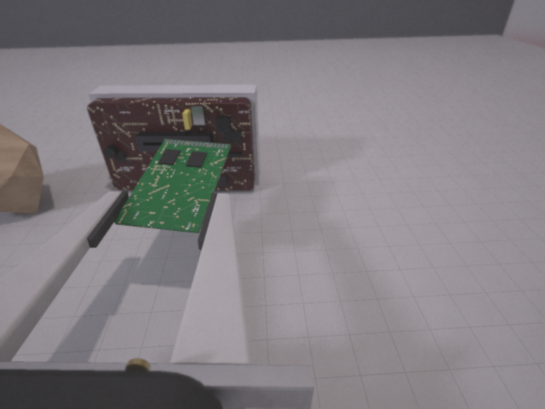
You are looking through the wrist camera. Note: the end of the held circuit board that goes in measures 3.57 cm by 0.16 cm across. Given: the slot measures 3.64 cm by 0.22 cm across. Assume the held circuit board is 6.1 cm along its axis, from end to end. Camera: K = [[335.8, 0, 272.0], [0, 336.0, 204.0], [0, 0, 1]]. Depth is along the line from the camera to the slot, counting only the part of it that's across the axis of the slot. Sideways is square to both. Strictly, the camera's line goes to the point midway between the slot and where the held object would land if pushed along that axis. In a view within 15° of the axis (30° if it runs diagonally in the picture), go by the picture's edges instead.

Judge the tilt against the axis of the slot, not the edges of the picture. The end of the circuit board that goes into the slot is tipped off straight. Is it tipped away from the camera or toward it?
toward

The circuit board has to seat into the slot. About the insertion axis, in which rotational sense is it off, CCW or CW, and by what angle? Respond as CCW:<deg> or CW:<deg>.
CW:2

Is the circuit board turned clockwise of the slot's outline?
Yes.

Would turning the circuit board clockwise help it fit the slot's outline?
No.

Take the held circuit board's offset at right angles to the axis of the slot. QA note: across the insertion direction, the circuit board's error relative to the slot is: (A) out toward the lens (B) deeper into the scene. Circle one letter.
A

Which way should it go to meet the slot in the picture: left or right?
Left
